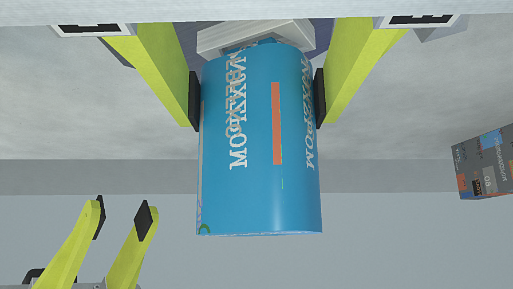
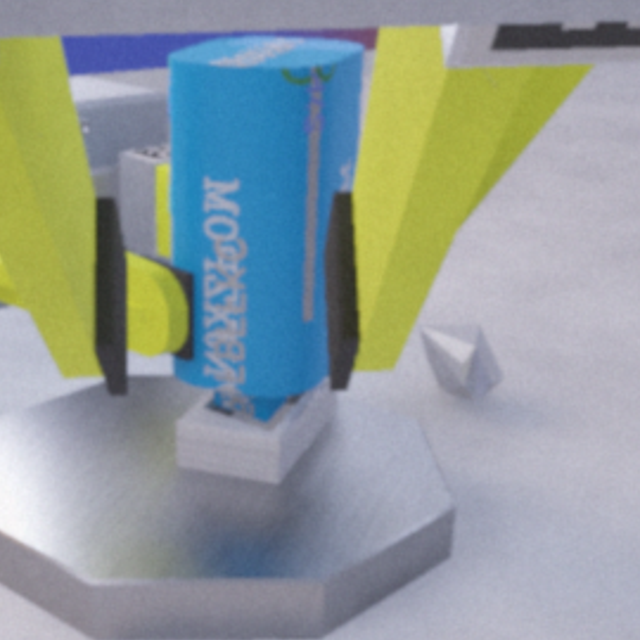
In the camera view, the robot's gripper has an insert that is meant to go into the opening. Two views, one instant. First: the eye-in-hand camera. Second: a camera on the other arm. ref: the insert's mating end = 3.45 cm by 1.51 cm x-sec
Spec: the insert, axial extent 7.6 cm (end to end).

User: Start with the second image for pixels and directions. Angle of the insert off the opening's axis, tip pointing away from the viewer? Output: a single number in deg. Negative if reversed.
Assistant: 0
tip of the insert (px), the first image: (255, 52)
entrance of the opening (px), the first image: (256, 51)
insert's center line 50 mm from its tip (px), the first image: (257, 165)
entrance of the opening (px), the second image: (262, 393)
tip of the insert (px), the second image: (261, 392)
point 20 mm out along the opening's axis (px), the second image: (264, 311)
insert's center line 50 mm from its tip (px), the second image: (266, 178)
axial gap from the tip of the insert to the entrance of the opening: 0.3 mm
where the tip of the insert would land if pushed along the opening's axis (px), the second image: (261, 393)
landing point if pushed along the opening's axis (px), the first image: (255, 51)
